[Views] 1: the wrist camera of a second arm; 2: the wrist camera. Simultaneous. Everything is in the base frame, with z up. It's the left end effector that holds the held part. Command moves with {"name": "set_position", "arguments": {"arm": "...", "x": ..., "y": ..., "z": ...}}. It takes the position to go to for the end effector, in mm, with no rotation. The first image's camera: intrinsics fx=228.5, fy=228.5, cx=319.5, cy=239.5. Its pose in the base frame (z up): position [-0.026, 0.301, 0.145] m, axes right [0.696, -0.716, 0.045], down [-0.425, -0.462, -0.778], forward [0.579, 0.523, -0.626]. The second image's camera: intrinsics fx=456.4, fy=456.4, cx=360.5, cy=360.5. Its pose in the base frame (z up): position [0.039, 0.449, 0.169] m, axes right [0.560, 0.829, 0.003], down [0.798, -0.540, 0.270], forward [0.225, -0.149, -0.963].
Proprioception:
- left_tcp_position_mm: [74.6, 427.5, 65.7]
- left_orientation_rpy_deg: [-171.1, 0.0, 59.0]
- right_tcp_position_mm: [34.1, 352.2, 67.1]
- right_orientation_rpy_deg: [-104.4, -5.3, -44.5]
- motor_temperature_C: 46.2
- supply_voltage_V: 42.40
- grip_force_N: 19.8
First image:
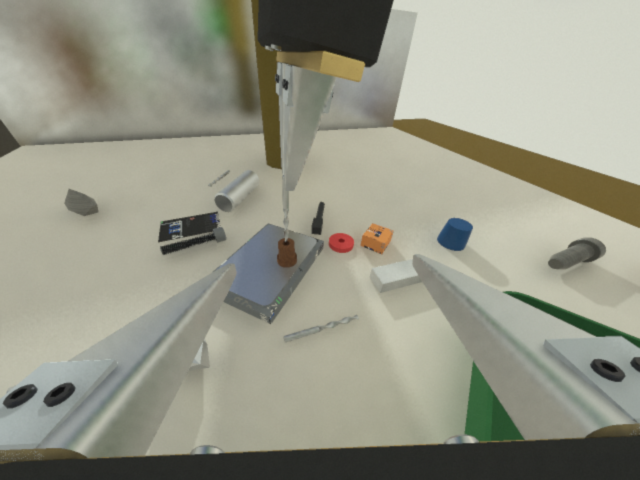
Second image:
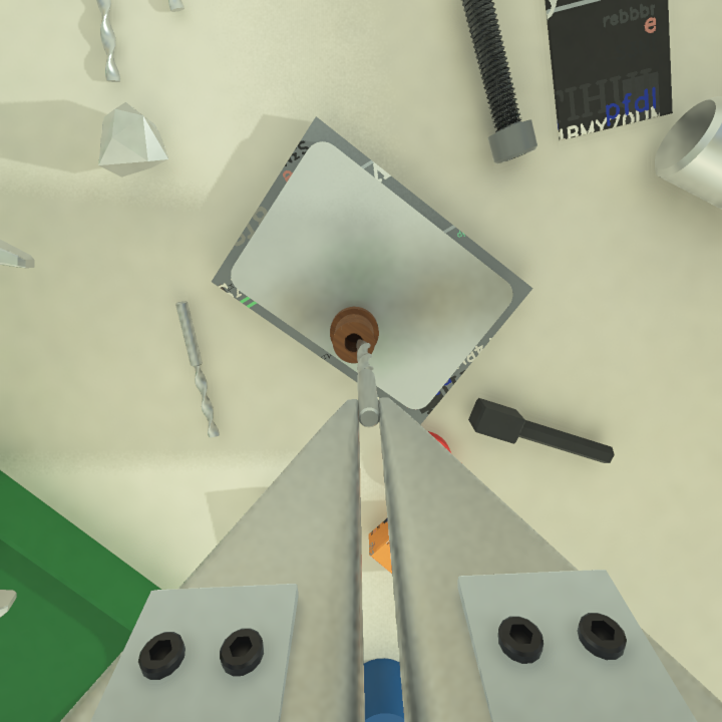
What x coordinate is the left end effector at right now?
74.6 mm
